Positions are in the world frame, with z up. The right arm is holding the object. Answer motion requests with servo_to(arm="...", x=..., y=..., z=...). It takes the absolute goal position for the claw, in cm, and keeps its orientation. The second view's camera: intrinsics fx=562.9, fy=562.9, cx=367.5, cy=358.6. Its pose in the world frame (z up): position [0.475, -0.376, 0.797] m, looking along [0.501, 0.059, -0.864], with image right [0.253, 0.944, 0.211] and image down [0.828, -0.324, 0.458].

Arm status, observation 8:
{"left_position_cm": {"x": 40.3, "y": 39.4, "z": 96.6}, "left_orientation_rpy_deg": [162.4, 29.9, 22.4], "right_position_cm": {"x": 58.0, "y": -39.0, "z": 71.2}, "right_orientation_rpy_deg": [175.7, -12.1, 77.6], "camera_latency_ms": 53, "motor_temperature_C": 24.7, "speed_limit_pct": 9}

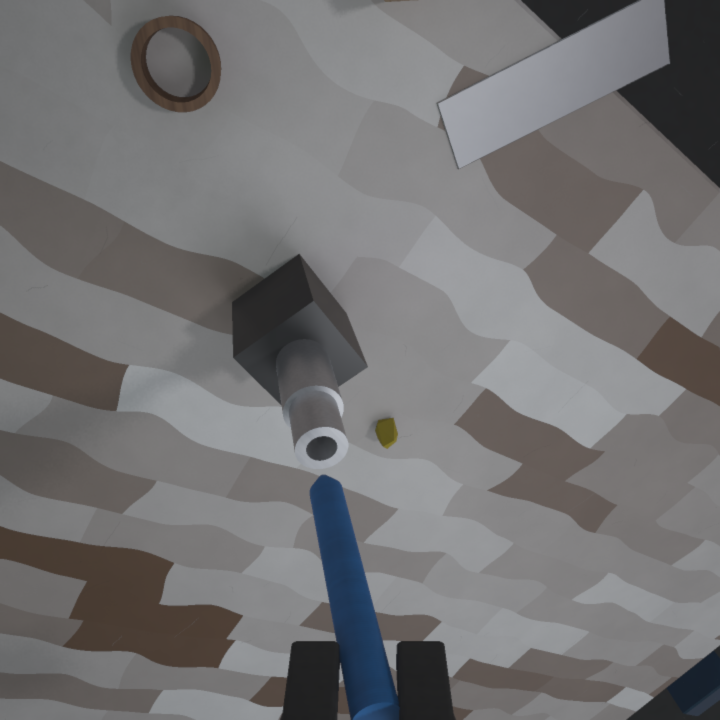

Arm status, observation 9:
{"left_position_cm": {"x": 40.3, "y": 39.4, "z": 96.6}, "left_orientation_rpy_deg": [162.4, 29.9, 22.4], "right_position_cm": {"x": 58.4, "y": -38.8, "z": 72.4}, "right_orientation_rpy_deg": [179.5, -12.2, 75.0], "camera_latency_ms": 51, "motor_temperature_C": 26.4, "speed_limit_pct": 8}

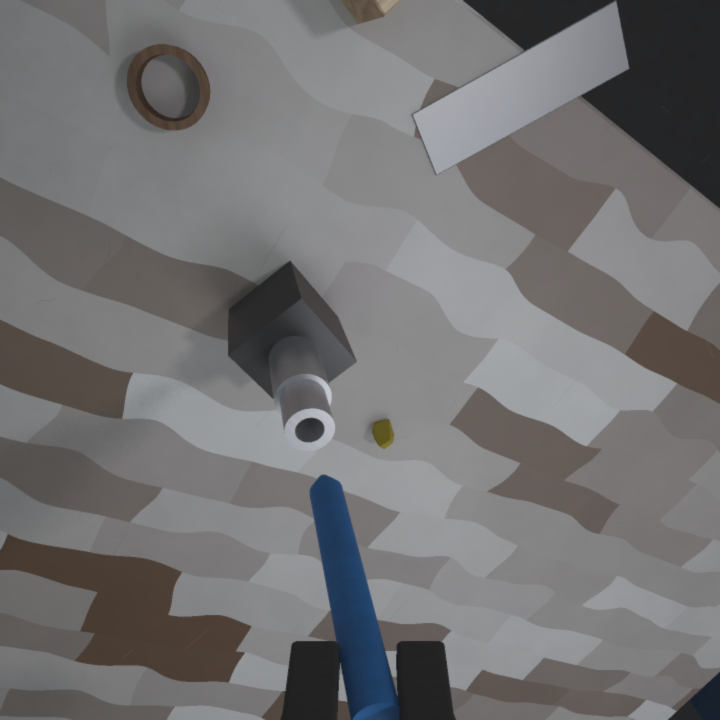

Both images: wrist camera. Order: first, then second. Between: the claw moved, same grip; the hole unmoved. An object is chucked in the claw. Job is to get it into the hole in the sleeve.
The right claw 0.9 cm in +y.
servo_to(arm="right", x=58.4, y=-37.9, z=72.4)
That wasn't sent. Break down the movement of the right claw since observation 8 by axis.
{"x": 0.4, "y": 0.2, "z": 1.2}
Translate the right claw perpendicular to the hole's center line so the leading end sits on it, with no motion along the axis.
servo_to(arm="right", x=58.4, y=-38.9, z=72.4)
